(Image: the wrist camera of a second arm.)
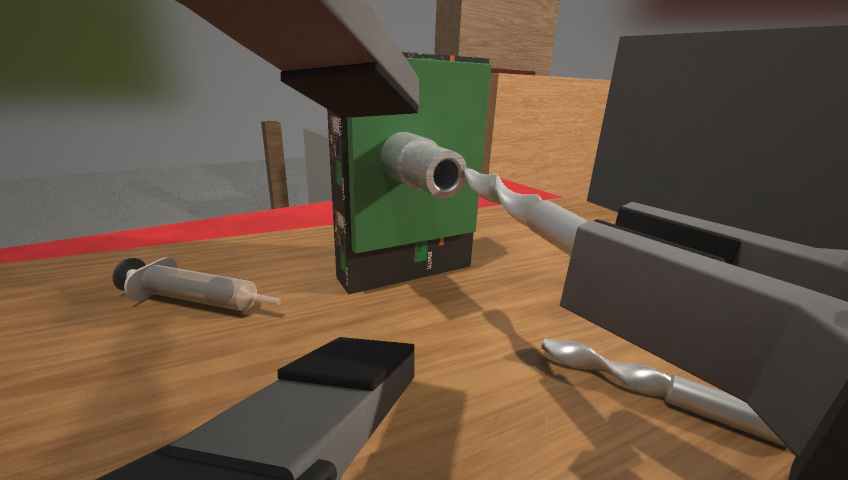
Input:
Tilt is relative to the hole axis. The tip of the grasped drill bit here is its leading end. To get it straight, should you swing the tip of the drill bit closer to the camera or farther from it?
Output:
closer
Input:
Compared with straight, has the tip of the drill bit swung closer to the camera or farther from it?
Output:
farther
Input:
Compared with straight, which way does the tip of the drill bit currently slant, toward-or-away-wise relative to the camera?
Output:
Away from the camera
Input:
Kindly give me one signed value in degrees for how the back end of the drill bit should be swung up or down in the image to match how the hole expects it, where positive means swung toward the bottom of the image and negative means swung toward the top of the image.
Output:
-5°
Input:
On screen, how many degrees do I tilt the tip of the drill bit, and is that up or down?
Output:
5°, down
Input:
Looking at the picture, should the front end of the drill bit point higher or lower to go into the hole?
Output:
lower
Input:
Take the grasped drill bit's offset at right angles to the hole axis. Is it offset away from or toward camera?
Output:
Away
